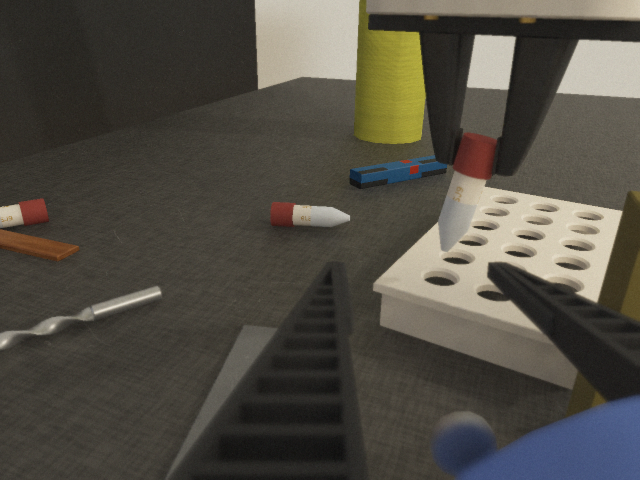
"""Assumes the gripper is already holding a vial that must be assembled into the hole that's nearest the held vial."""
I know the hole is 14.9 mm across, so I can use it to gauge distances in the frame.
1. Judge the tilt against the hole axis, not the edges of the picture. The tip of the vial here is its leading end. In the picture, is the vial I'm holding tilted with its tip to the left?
Yes
